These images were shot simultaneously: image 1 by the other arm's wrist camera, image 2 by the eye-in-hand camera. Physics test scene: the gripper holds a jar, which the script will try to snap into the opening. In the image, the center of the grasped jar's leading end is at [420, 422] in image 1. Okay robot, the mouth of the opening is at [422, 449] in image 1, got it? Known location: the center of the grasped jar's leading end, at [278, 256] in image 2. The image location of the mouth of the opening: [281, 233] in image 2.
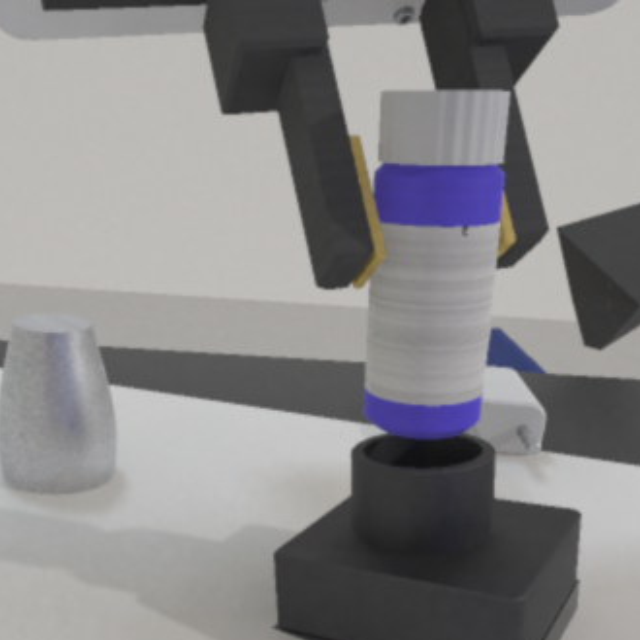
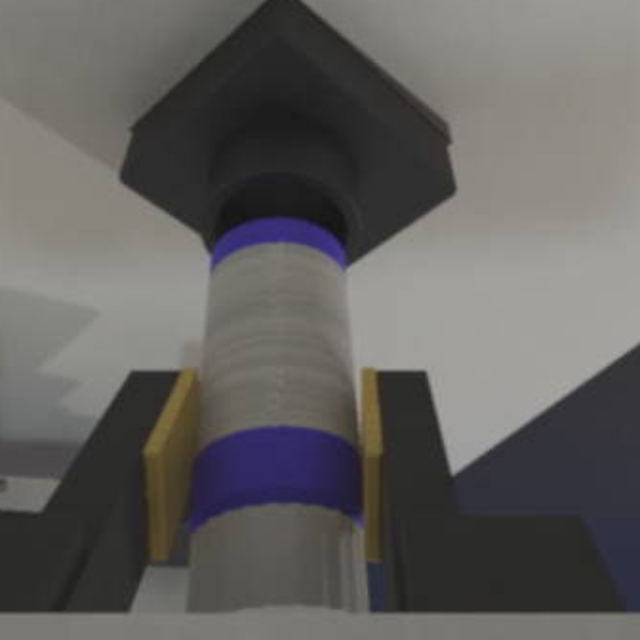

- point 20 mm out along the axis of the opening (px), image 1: [423, 358]
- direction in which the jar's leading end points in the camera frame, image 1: [0.00, 0.90, 0.43]
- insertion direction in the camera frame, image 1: [0.05, 0.93, 0.38]
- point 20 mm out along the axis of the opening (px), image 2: [277, 312]
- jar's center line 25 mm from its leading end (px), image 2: [278, 370]
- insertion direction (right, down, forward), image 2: [-0.03, -0.64, 0.77]
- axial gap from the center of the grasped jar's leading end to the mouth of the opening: 0.62 cm
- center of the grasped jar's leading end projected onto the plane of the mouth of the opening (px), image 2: [279, 233]
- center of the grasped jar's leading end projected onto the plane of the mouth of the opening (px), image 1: [420, 449]
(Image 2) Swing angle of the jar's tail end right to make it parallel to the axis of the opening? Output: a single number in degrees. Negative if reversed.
-2
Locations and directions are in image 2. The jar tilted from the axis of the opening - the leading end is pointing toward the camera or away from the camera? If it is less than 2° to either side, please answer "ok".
toward
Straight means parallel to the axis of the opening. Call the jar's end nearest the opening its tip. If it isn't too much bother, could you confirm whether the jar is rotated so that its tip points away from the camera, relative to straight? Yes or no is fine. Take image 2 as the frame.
No
